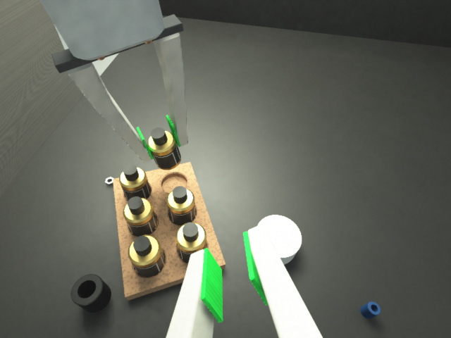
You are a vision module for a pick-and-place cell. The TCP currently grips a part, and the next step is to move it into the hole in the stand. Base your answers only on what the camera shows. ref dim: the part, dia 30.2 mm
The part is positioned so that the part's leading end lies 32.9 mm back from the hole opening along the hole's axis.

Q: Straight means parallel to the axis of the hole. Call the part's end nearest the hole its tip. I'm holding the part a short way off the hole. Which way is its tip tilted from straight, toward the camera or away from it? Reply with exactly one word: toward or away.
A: away
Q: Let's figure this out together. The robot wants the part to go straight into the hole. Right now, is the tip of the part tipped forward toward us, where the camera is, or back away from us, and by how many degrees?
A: Back away from us, 5.2 degrees.
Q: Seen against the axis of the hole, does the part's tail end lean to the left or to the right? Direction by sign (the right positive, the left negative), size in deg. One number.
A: -7.4
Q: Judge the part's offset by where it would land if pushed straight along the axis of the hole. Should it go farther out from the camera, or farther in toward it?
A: Farther in toward the camera, 9 mm.
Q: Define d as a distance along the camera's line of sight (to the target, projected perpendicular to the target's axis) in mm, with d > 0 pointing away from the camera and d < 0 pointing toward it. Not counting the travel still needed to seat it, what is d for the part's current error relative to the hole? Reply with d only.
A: 9
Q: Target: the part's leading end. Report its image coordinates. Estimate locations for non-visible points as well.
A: (169, 160)
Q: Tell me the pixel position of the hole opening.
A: (174, 182)
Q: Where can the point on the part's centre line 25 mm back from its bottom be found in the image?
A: (163, 147)
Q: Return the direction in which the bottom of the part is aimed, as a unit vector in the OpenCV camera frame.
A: [0.05, 0.54, 0.84]
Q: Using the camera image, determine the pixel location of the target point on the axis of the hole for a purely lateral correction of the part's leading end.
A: (171, 165)
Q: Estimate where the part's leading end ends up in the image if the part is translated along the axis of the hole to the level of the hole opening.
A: (171, 177)
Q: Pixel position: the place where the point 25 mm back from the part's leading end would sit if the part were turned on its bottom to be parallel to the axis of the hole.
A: (166, 145)
